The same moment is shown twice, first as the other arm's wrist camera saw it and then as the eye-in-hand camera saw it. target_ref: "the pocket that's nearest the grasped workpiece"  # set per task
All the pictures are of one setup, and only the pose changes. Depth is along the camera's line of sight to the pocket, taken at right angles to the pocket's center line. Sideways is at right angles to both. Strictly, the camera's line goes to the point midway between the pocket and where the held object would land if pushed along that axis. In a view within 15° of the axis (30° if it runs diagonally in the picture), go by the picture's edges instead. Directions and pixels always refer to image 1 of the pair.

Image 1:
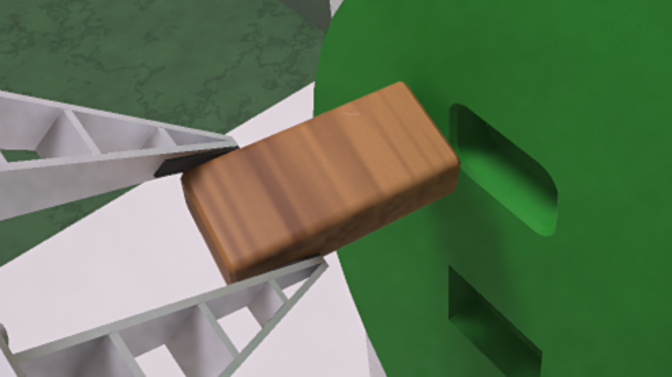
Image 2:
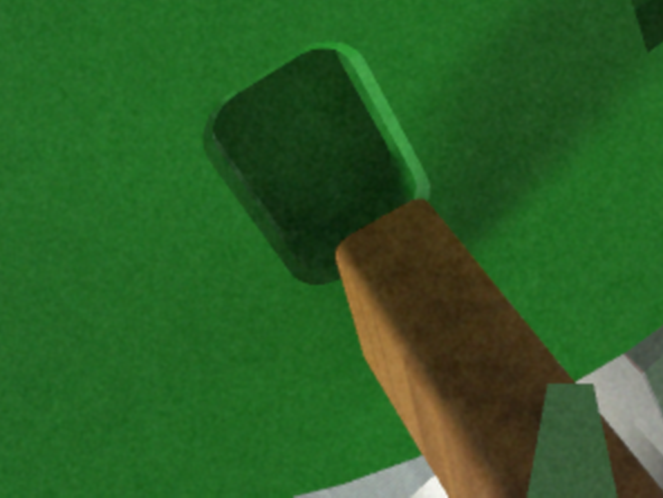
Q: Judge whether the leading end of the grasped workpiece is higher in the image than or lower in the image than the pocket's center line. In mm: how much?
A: Higher, 14.9 mm
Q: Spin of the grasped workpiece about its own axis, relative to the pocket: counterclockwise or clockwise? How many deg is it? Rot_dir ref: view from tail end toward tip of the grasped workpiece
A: Clockwise, 11 deg
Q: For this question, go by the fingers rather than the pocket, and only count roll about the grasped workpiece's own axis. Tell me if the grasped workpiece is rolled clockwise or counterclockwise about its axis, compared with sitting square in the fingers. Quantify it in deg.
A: Counterclockwise, 9 deg
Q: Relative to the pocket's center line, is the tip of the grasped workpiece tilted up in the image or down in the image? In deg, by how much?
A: Down, 7 deg
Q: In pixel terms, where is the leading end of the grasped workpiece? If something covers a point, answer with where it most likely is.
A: (429, 134)

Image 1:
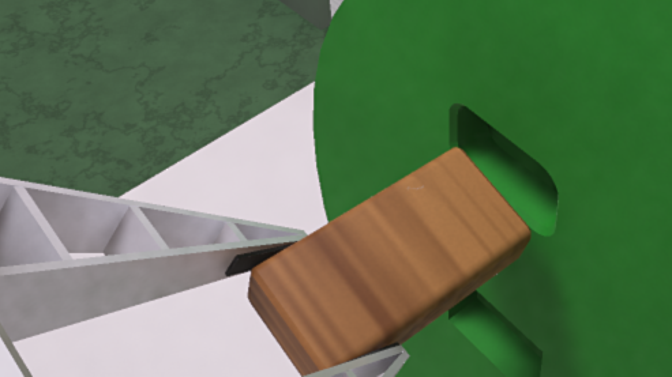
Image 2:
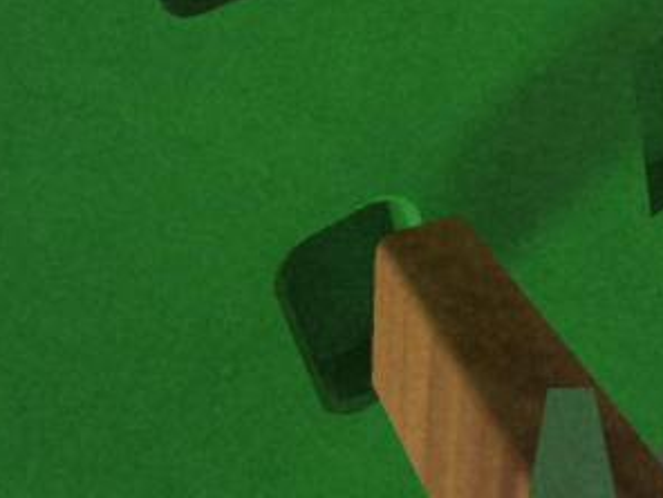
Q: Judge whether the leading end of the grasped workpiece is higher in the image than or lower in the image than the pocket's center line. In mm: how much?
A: Lower, 4.2 mm
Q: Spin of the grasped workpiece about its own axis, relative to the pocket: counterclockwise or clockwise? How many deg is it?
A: Clockwise, 16 deg
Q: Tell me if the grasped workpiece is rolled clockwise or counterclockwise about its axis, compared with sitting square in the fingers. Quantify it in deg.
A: Clockwise, 7 deg
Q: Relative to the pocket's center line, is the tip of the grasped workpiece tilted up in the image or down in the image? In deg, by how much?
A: Down, 1 deg
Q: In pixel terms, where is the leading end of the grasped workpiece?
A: (488, 200)

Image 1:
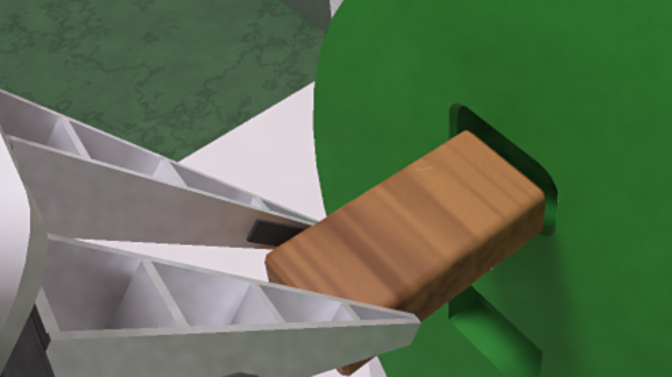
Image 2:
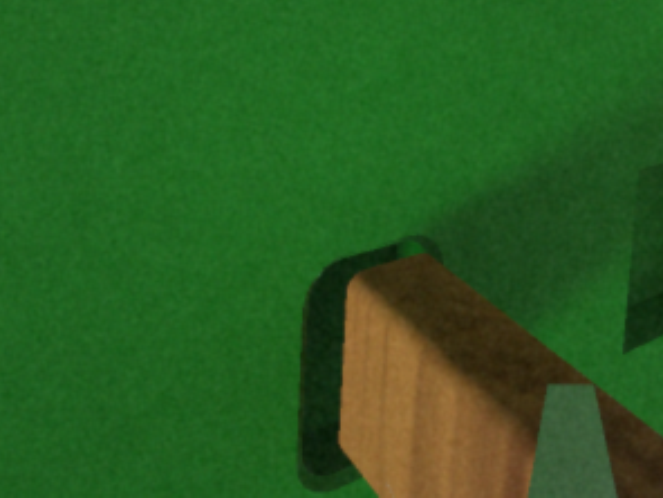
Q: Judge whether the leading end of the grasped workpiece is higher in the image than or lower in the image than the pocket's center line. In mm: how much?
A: Lower, 2.3 mm
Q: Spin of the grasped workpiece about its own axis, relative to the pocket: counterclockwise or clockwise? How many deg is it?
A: 0 deg
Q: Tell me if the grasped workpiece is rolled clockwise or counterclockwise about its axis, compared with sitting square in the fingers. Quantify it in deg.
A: Clockwise, 13 deg
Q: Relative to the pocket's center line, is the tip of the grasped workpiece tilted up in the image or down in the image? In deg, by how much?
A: 0 deg
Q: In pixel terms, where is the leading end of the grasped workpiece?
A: (504, 178)

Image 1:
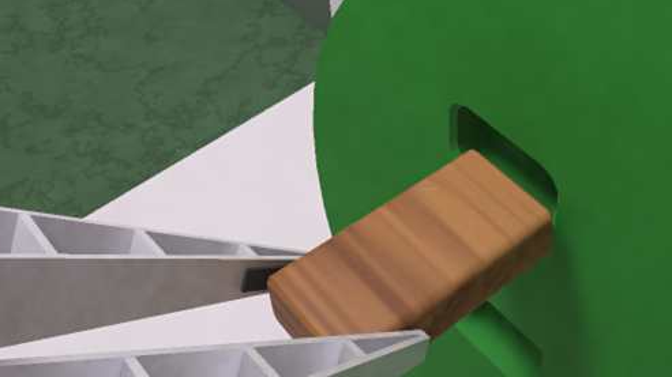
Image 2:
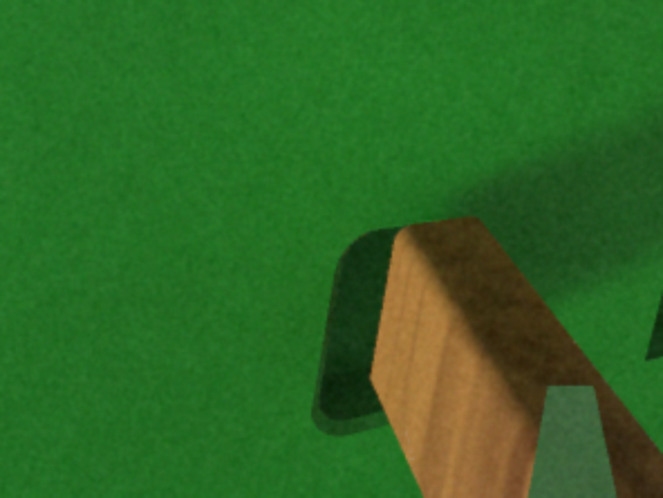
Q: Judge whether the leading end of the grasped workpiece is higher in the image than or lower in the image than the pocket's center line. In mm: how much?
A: Lower, 6.6 mm
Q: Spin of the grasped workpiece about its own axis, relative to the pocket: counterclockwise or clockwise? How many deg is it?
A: Counterclockwise, 1 deg
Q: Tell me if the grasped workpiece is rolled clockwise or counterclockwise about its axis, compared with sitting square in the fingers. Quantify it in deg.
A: Clockwise, 14 deg
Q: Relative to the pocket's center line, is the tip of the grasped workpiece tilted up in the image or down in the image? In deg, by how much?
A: Down, 1 deg
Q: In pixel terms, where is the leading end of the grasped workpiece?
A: (511, 198)

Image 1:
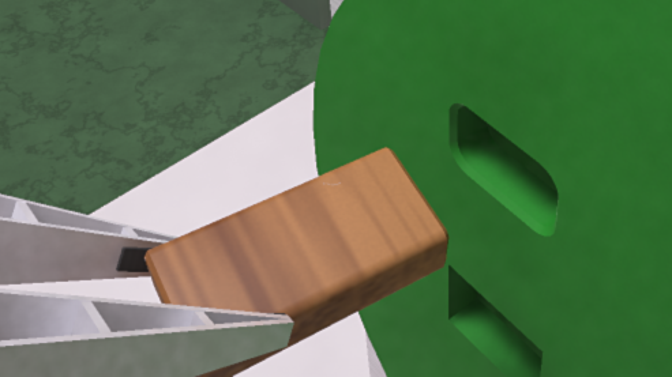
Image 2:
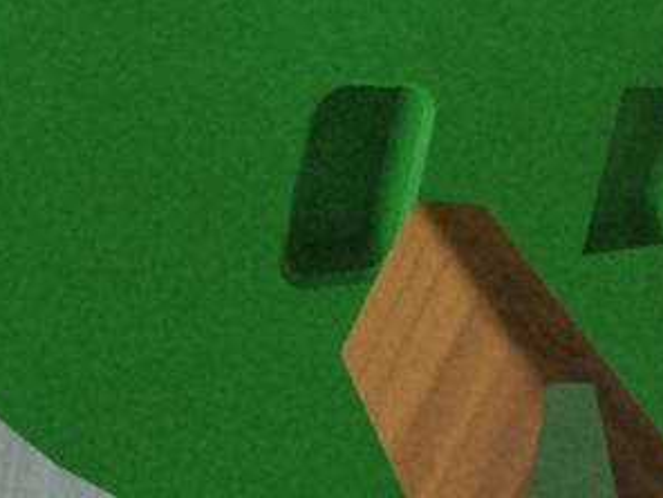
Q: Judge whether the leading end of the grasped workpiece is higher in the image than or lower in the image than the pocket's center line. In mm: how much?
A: Higher, 3.6 mm
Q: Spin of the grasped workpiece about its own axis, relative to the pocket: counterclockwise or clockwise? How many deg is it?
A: Clockwise, 8 deg
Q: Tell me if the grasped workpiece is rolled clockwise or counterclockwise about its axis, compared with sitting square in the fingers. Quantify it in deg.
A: Clockwise, 28 deg
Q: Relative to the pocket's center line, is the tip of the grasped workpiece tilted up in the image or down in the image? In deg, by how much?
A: Down, 8 deg
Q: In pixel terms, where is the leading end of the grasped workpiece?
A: (417, 204)
